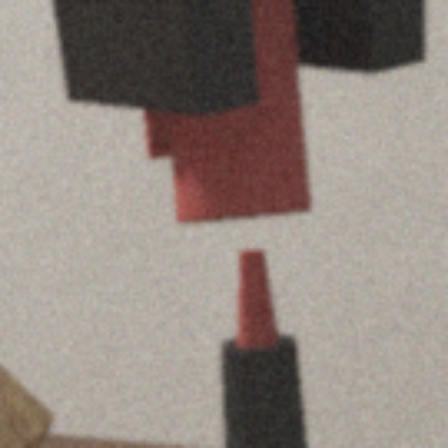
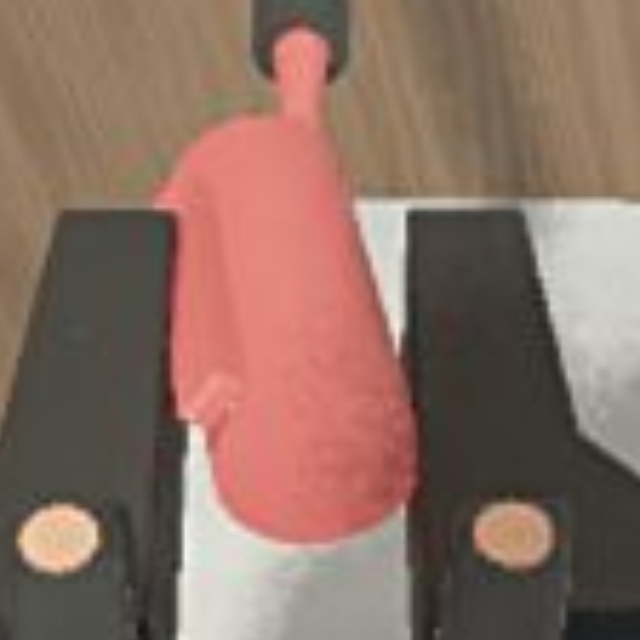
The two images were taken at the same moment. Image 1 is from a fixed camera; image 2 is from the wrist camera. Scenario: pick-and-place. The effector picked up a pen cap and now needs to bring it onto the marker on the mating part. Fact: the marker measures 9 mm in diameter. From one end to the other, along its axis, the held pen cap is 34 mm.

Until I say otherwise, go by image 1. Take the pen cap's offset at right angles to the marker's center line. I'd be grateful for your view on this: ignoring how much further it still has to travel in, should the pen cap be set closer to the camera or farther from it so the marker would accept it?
farther
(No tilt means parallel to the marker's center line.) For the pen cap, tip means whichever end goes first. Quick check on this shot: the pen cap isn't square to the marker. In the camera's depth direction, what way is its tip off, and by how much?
Toward the camera, 13°
